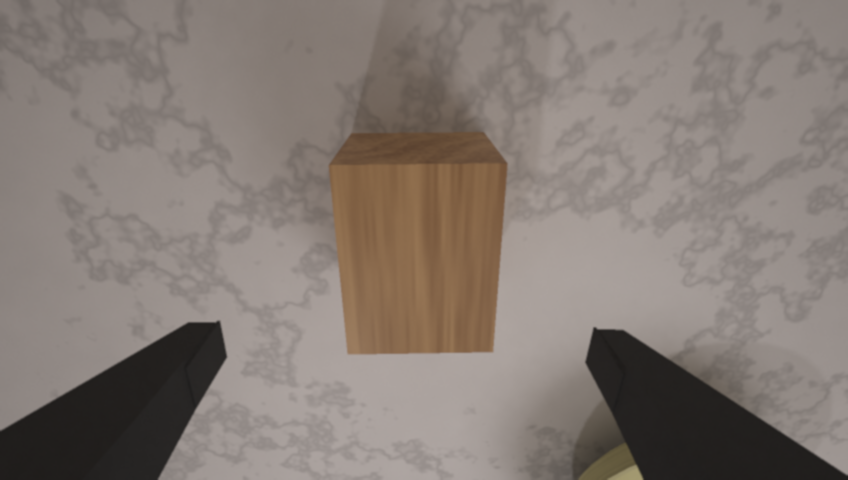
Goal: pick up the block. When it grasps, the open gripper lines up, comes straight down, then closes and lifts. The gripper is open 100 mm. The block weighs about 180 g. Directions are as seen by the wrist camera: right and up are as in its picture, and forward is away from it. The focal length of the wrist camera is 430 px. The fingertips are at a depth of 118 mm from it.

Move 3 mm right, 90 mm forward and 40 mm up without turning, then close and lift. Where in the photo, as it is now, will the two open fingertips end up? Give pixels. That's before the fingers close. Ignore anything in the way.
(316, 213) and (523, 218)

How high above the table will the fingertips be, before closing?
11 mm

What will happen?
It's held firmly, and lifts cleanly.

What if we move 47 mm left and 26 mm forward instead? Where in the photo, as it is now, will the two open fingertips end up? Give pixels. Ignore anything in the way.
(118, 320) and (419, 326)

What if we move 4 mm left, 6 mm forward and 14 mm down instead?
(220, 384) and (567, 389)
